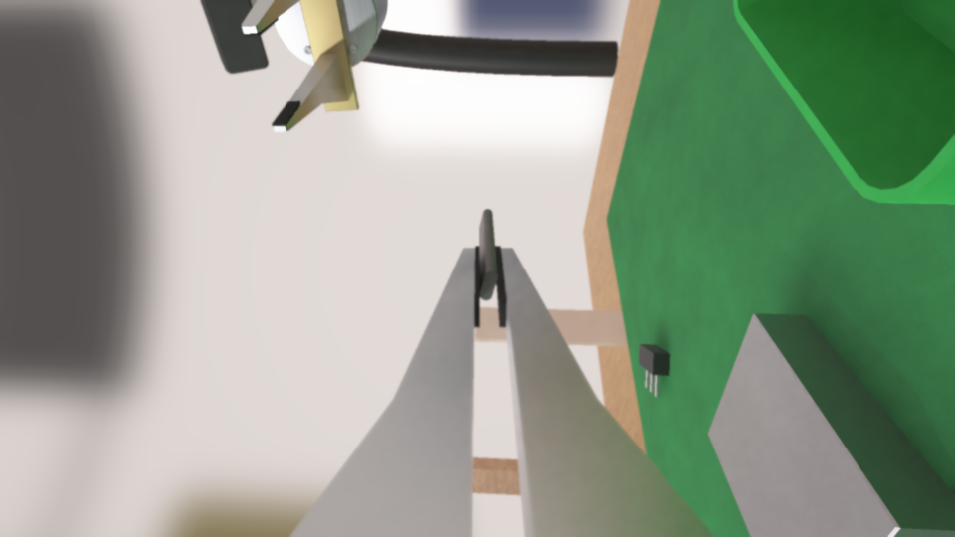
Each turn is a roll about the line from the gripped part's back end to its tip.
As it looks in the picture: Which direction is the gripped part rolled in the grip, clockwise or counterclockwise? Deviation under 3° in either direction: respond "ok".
Clockwise
